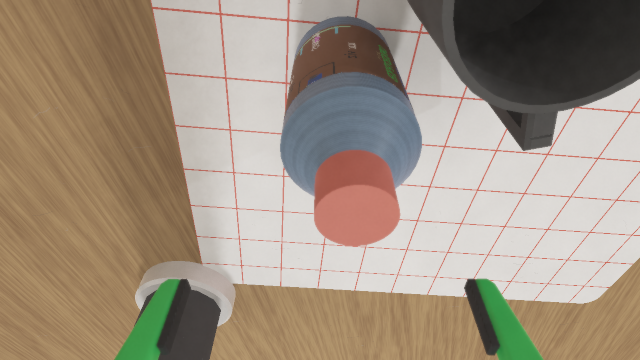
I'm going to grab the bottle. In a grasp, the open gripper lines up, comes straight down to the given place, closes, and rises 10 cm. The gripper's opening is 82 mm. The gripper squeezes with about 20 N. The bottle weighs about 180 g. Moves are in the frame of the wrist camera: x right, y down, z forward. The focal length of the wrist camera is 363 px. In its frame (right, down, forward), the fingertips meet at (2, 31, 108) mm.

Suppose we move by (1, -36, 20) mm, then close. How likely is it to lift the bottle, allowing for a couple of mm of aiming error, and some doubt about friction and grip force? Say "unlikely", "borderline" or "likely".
borderline
